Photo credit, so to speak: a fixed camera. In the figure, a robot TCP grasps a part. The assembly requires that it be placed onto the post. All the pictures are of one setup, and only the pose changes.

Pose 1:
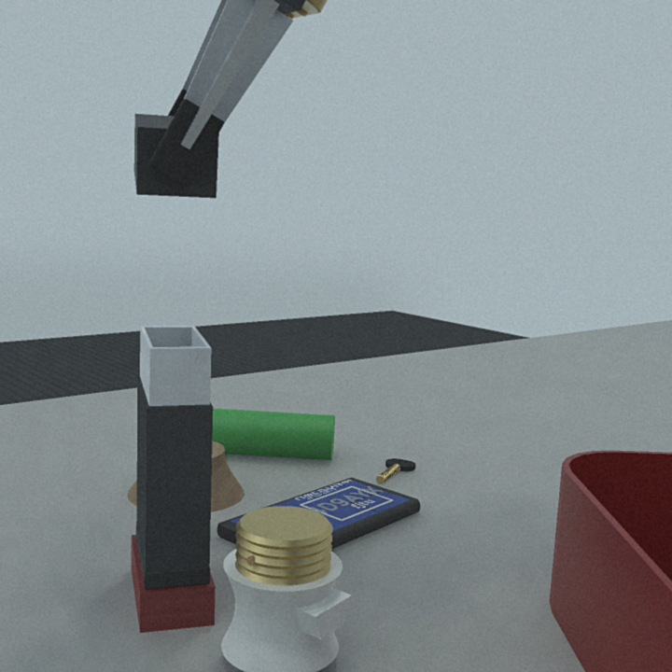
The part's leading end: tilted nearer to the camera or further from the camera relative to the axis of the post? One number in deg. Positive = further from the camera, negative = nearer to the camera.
8

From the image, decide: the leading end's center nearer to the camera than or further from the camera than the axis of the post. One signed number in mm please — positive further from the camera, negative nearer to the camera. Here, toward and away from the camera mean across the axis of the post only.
-5

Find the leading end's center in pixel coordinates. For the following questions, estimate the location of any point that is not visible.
(172, 184)

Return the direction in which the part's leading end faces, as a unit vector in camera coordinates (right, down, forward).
[-0.08, 0.95, 0.30]

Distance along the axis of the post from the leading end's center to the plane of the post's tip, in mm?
56 mm

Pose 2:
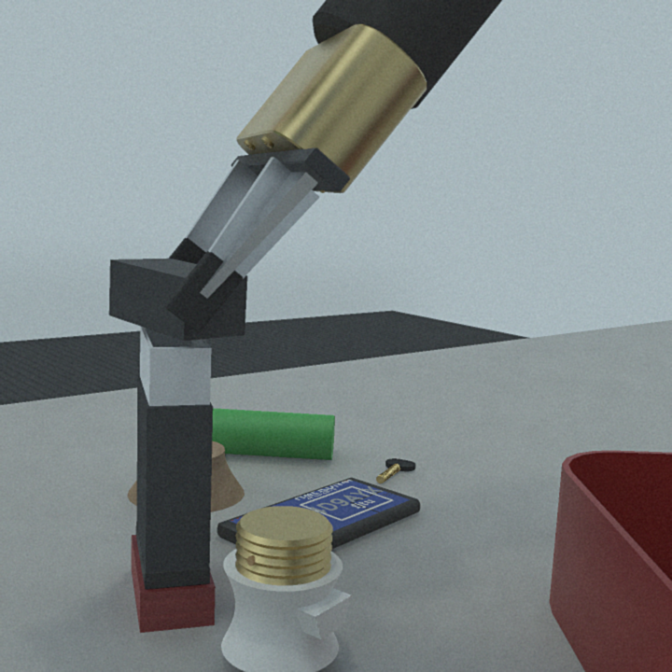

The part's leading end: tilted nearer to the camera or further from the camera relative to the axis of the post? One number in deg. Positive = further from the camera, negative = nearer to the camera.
1

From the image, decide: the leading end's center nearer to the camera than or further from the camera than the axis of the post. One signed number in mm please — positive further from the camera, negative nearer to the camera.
0

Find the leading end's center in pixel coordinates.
(174, 325)

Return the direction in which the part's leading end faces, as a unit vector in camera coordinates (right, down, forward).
[-0.07, 0.98, 0.18]

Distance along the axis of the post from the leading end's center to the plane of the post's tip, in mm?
4 mm

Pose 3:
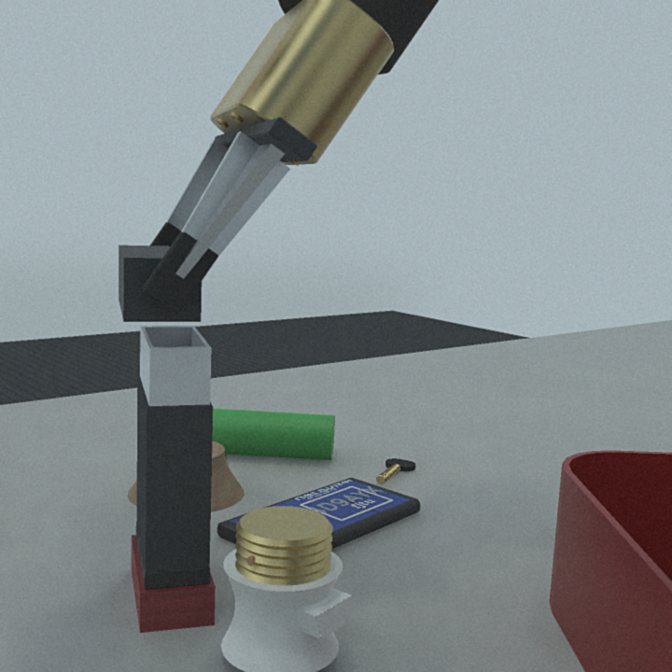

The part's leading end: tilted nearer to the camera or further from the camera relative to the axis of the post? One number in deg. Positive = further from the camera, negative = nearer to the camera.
0

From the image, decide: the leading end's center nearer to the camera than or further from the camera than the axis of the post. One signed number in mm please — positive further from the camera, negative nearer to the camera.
-2

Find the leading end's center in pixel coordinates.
(157, 310)

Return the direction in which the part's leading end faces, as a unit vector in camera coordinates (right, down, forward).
[-0.04, 0.98, 0.17]

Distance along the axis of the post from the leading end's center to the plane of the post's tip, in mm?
10 mm

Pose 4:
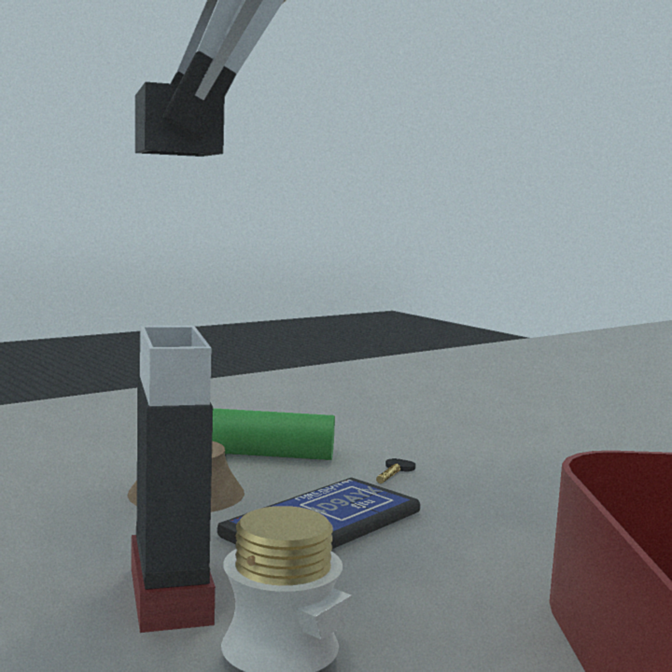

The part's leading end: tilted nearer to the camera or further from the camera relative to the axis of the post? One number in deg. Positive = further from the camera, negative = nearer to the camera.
0

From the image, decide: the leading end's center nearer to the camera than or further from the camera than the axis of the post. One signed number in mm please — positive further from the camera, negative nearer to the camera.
0

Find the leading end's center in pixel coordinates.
(176, 153)

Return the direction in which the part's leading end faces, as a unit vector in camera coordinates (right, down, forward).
[-0.04, 0.98, 0.17]

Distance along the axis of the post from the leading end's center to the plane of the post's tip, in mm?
67 mm

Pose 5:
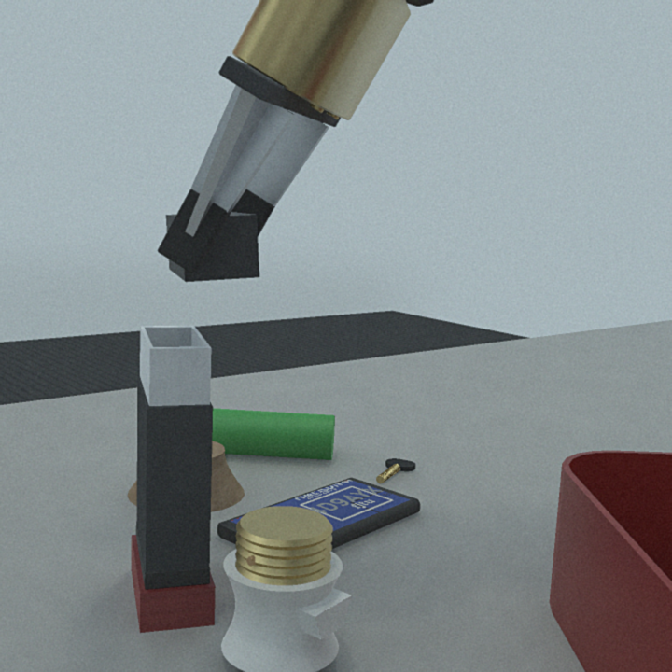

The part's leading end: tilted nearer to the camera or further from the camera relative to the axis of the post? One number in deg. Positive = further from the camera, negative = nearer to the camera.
-1

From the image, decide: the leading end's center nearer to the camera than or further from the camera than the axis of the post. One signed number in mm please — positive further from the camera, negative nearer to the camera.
1

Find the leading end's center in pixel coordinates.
(211, 273)

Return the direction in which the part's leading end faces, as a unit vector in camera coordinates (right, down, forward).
[0.03, 0.99, 0.17]

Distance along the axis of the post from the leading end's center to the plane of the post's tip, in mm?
24 mm
